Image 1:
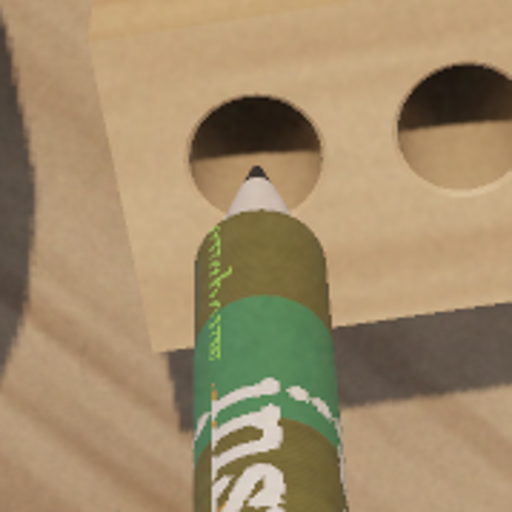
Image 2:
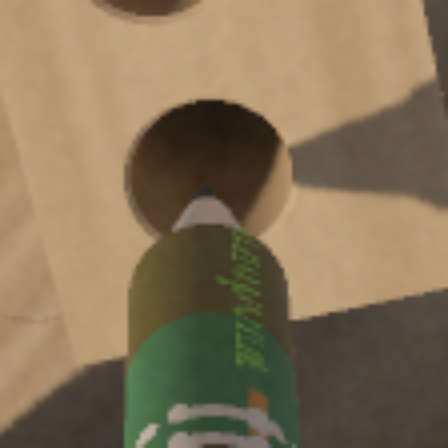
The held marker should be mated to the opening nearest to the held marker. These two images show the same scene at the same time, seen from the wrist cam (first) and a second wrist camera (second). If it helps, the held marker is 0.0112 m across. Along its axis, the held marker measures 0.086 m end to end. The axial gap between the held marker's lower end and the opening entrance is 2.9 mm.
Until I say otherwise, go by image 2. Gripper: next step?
It's lined up and straight, so push it straight in.
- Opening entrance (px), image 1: x=255, y=161
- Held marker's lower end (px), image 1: x=256, y=171
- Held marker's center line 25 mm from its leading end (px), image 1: x=262, y=304
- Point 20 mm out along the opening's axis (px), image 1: x=259, y=263
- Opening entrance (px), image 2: x=211, y=178
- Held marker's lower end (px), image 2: x=206, y=193
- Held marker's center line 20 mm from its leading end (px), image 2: x=208, y=303
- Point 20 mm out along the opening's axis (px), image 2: x=214, y=286
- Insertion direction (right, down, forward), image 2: [-0.01, -0.46, 0.89]
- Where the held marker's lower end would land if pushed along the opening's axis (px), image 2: x=205, y=178
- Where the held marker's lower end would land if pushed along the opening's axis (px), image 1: x=256, y=157
